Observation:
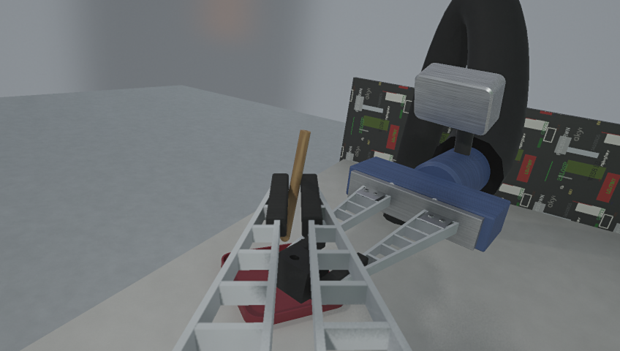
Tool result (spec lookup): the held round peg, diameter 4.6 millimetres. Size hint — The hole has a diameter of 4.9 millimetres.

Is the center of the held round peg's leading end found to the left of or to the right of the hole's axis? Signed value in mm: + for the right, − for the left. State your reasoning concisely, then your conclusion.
Tip at (284, 241), hole at (294, 257)
Gap along the axis ≈ 10.6 mm
Pushed straight in, it lands at (280, 261)
Its miss has a component of 13.4 px to the left
Scale that way ≈ 2.08 px/mm
Offset = 13.4 / 2.08 = 6.4 mm
=> -6.4
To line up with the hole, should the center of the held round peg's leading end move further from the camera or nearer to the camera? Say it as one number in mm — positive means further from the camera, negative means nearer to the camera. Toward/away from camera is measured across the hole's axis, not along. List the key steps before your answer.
Tip at (284, 241), hole at (294, 257)
Gap along the axis ≈ 10.6 mm
Pushed straight in, it lands at (280, 261)
Its miss has a component of 6.6 px nearer to the camera
Scale that way ≈ 1.01 px/mm
Offset = 6.6 / 1.01 = 6.5 mm
=> 6.5
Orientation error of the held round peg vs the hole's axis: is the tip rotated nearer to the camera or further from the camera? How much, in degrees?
2 deg further
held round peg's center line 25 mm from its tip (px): (293, 191)
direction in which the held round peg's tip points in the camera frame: [-0.19, 0.93, 0.30]
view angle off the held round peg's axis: 62 deg
